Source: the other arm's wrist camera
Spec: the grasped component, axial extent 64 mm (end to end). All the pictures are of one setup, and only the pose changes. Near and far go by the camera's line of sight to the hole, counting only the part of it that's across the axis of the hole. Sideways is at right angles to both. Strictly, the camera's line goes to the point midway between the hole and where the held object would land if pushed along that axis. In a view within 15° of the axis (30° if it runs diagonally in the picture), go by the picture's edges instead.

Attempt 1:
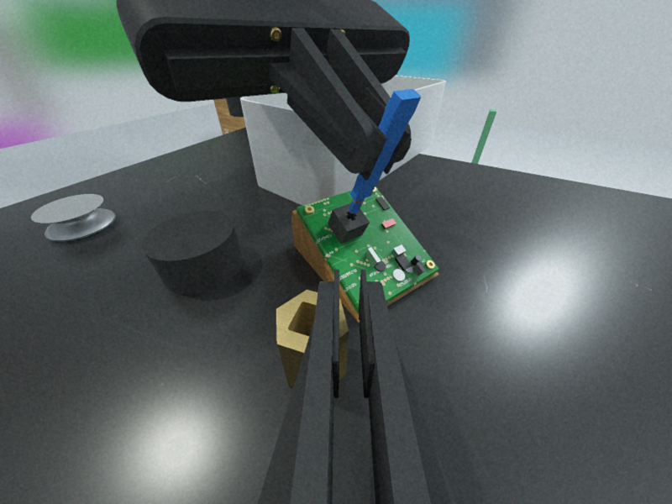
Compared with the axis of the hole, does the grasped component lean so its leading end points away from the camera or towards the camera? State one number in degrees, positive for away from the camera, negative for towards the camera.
0
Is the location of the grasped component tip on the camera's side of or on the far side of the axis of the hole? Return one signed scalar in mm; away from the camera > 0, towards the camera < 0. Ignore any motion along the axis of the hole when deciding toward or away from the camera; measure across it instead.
+1.6
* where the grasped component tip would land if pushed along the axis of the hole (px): (351, 213)

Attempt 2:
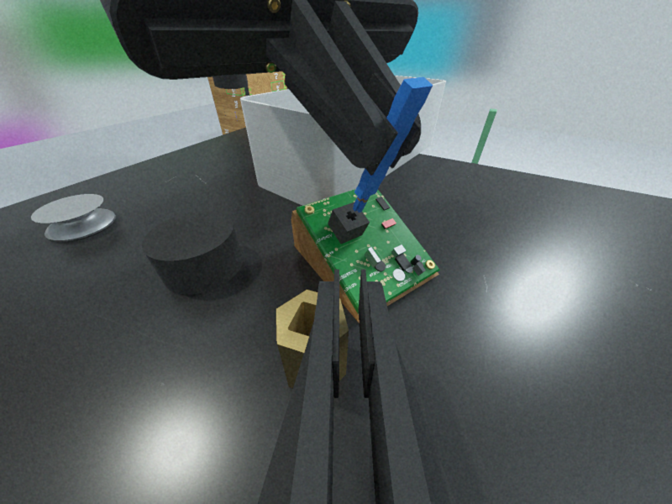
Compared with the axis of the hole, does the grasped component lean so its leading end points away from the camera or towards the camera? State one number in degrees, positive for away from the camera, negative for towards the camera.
0
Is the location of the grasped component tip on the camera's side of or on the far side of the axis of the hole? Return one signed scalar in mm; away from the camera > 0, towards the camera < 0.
-1.1
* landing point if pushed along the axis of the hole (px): (352, 218)

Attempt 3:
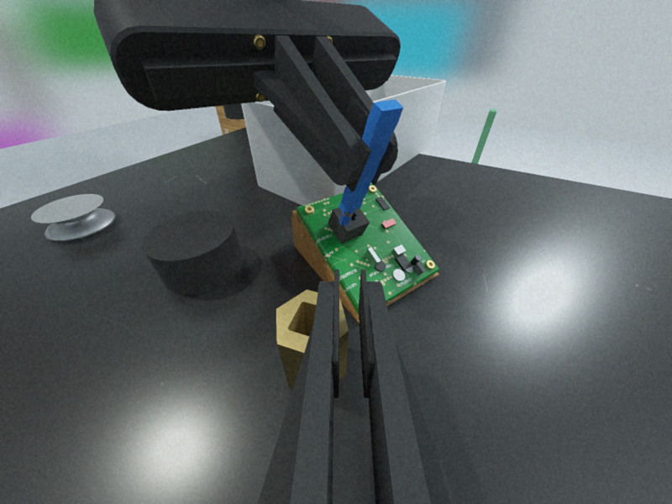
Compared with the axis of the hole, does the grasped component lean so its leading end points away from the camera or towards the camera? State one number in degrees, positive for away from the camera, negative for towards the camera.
-1
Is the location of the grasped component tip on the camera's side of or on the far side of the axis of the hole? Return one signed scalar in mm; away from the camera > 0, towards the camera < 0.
-7.2
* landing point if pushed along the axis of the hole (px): (343, 223)

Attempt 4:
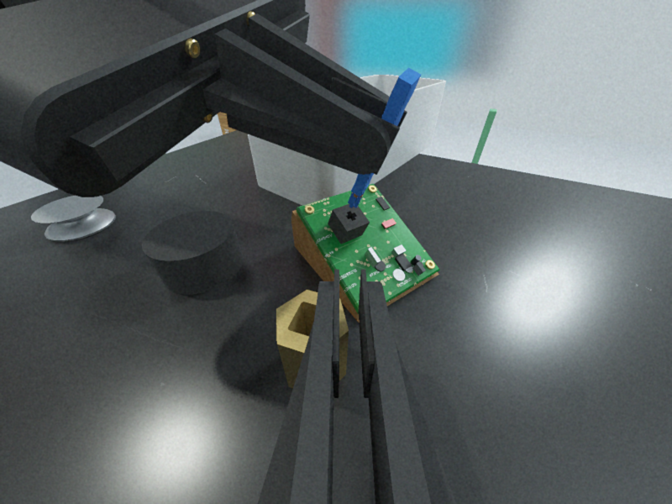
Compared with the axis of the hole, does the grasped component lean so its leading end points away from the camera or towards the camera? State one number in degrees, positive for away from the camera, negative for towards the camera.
0
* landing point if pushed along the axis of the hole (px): (348, 214)

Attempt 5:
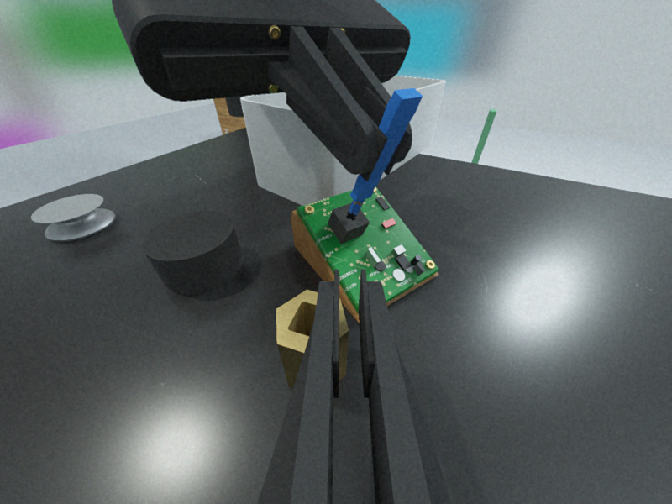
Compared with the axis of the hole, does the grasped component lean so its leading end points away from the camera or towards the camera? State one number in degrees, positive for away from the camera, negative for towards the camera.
0
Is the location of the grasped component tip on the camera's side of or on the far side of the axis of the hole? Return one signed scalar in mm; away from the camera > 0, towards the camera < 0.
0.0
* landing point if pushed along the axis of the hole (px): (351, 215)
